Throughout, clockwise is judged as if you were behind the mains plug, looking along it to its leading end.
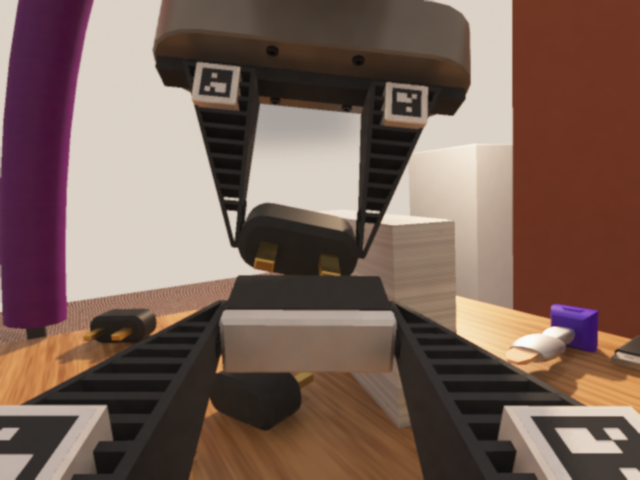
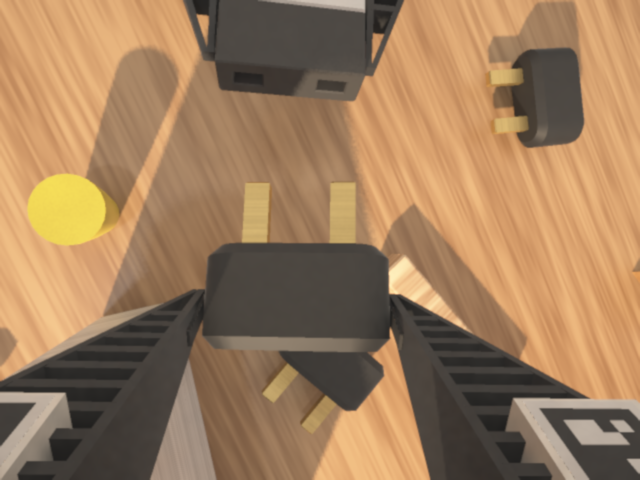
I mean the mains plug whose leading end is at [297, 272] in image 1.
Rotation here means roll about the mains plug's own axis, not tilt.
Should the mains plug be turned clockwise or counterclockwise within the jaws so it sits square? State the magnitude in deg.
Clockwise, 7°
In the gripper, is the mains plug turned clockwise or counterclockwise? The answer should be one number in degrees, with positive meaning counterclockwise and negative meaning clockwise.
+7
